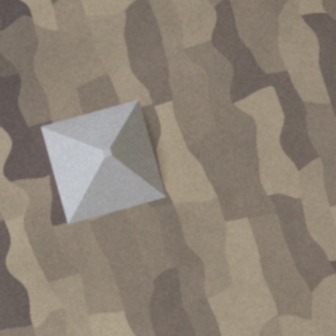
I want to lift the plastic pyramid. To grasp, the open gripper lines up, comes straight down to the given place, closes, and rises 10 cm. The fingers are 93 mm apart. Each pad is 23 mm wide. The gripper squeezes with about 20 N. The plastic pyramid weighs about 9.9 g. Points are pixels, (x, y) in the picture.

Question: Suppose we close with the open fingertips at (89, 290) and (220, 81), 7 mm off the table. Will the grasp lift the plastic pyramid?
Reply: No.
